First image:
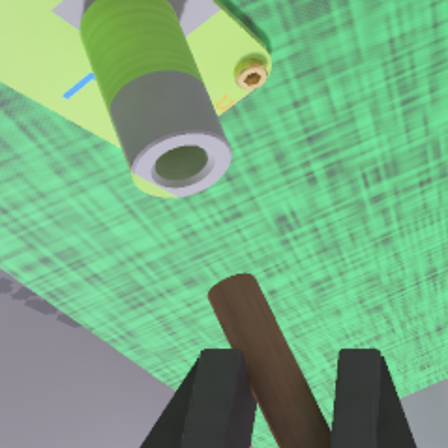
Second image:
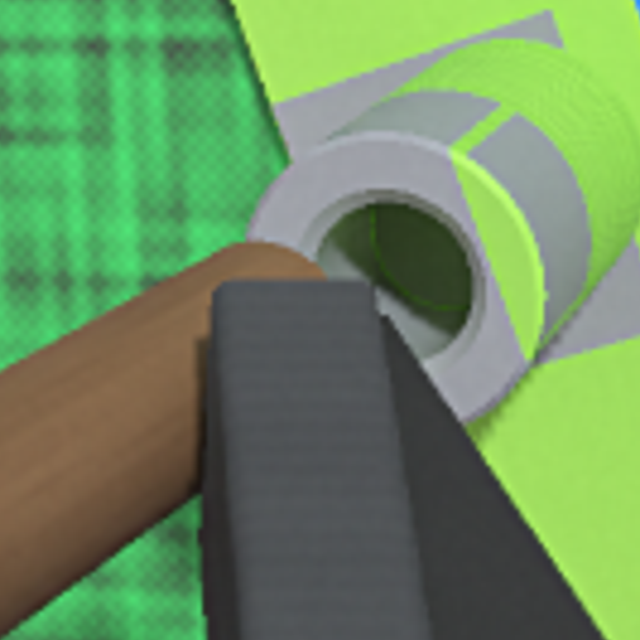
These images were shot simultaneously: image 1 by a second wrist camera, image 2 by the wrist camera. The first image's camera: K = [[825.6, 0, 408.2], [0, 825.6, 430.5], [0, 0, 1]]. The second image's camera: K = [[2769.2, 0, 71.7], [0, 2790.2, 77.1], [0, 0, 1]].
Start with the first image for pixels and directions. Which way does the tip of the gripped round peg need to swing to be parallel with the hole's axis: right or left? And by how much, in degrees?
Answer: right, 4 deg
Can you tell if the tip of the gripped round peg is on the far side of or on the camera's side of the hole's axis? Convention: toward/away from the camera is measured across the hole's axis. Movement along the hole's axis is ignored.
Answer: far side
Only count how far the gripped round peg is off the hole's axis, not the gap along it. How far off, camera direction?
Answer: 3.5 mm too far from the camera.
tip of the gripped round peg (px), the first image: (231, 288)
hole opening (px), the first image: (183, 167)
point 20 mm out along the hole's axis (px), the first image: (224, 272)
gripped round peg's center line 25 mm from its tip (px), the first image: (297, 424)
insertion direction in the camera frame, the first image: [-0.38, -0.89, 0.24]
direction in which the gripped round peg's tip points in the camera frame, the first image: [-0.45, -0.87, 0.22]
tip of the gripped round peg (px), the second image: (263, 331)
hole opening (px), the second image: (387, 287)
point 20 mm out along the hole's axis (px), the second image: (269, 397)
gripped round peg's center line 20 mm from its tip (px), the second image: (66, 456)
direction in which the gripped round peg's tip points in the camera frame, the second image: [0.44, -0.16, 0.88]
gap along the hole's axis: 21.3 mm
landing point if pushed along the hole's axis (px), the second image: (391, 222)
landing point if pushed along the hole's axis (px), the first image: (189, 179)
